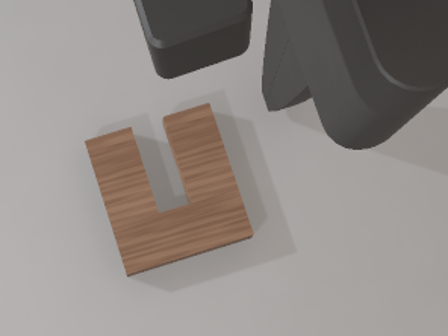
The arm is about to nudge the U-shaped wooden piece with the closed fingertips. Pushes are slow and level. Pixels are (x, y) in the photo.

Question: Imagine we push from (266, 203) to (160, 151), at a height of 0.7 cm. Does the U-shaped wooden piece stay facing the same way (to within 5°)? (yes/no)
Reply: no
